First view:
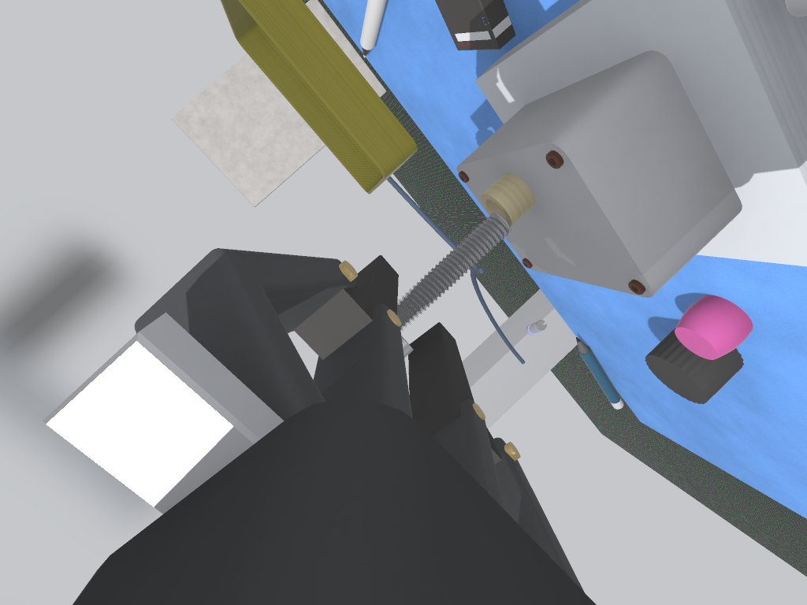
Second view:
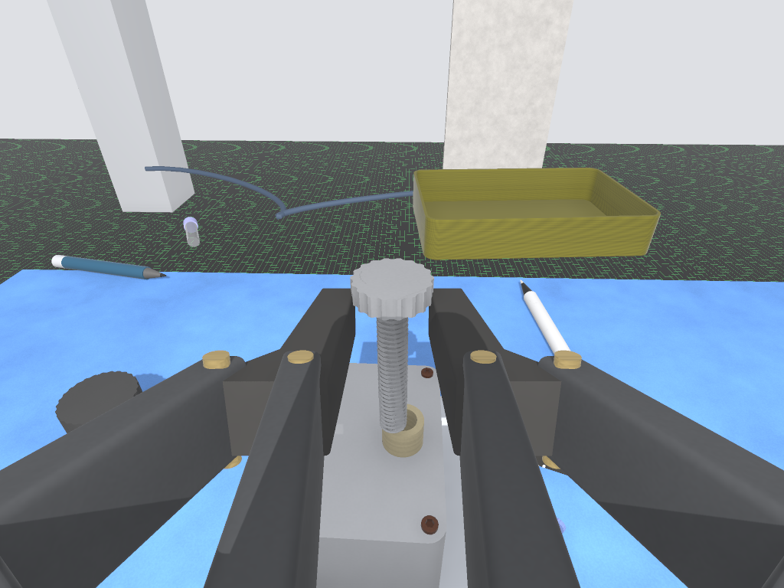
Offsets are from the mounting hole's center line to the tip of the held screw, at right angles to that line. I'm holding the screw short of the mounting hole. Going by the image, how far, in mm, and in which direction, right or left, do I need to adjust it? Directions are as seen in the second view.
4 mm, right
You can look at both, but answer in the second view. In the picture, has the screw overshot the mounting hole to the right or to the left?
It has overshot to the left.
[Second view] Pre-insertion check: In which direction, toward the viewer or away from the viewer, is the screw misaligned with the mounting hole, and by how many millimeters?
Toward the viewer, 4 mm
